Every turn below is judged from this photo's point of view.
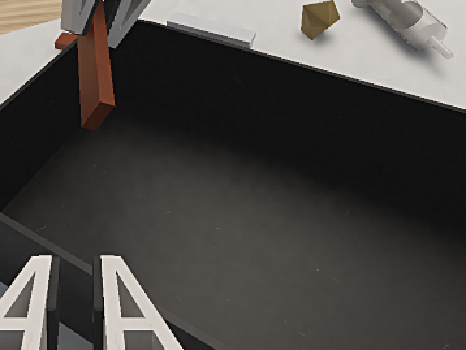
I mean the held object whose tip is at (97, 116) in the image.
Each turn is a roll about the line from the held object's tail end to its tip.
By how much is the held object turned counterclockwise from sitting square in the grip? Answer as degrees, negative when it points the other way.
4.9
